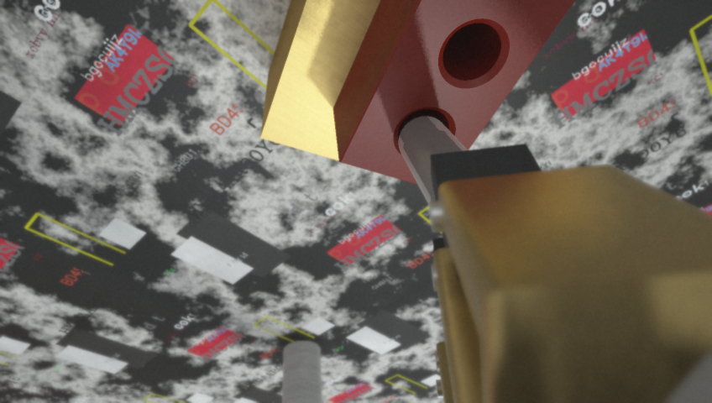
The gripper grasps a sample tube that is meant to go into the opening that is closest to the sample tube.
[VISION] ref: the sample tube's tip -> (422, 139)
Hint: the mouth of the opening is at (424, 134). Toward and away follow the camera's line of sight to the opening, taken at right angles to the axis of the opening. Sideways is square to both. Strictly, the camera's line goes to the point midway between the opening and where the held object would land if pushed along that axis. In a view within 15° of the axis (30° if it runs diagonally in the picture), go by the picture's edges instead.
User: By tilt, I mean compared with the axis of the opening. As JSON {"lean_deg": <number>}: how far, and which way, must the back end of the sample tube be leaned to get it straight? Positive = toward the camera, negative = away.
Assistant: {"lean_deg": -13.9}

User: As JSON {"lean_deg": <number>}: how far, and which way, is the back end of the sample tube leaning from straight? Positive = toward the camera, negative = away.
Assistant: {"lean_deg": 13.9}

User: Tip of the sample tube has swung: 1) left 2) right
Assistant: 1

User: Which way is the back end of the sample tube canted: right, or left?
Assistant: It's canted right.

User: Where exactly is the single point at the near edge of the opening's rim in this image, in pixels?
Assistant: (416, 114)

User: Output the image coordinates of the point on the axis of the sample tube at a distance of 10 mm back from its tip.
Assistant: (429, 149)

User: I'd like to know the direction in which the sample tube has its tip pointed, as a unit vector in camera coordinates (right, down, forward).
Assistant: [-0.10, -0.46, 0.89]

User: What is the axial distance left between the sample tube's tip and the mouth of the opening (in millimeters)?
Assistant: 2.3

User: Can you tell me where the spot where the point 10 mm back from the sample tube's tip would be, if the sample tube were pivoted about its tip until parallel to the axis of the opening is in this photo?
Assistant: (428, 156)

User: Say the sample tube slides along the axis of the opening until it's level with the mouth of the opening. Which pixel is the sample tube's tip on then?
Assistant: (421, 136)
